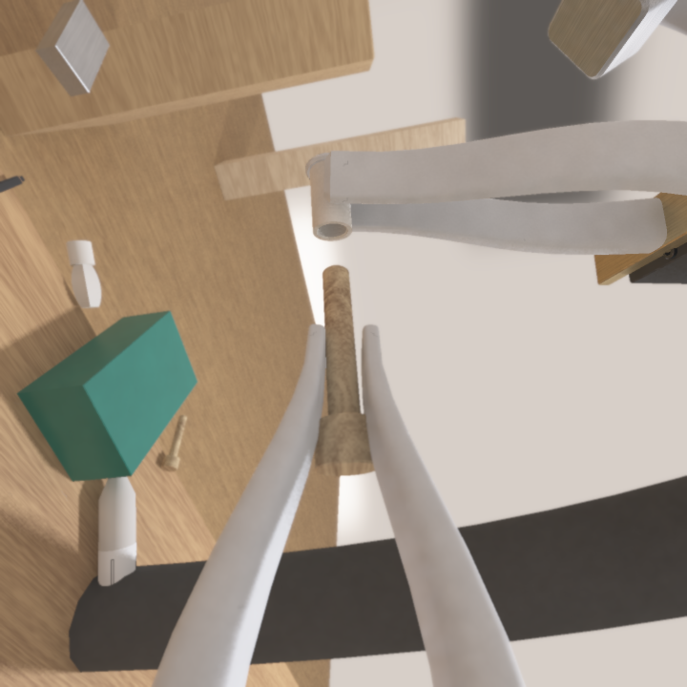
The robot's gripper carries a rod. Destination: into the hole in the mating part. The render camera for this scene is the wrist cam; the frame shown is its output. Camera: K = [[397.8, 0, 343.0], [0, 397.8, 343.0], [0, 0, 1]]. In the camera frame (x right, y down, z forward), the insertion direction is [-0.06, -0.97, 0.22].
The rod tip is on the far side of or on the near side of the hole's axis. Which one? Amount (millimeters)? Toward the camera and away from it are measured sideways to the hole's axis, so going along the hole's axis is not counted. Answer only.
4 mm to the far side
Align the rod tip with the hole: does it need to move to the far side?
No
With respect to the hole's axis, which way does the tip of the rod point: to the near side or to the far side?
Far side
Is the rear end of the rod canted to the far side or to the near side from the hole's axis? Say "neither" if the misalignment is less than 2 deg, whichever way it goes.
Near side
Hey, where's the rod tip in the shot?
(335, 271)
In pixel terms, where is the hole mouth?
(332, 231)
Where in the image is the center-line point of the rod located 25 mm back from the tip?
(339, 337)
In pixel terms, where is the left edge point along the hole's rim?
(318, 232)
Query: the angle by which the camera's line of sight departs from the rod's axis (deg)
50
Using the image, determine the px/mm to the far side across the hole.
1.5
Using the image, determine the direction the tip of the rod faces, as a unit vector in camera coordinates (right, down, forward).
[-0.06, -0.87, 0.49]
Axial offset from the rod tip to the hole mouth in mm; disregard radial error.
12 mm
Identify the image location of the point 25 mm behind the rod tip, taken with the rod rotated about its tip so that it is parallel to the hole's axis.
(339, 345)
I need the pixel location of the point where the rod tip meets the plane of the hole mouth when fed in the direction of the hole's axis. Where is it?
(333, 237)
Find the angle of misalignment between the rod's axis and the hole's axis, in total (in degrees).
17
